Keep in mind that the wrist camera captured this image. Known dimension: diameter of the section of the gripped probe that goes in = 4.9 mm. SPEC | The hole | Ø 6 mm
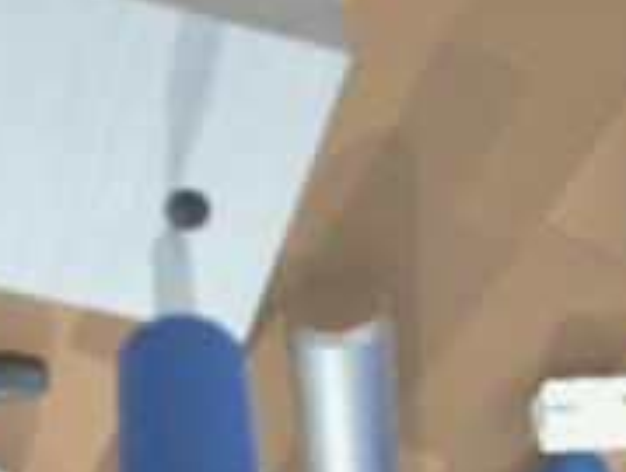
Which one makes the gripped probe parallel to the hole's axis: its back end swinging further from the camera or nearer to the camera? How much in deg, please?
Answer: 3 degrees further
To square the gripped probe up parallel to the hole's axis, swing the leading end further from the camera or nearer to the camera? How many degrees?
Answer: 3 degrees nearer
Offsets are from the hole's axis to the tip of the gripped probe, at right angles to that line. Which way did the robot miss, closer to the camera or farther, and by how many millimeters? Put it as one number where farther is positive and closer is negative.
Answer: +0.8 mm
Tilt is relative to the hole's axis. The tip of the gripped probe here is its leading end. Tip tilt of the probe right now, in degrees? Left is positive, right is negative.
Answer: +2°
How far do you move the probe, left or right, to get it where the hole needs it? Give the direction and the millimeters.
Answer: 2.3 mm right
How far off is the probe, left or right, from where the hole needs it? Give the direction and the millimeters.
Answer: 2.3 mm left
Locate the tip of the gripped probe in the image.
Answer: [168, 222]
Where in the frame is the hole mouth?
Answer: [187, 210]
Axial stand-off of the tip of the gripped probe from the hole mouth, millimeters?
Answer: 1.5 mm
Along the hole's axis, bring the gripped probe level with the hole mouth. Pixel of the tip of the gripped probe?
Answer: [168, 216]
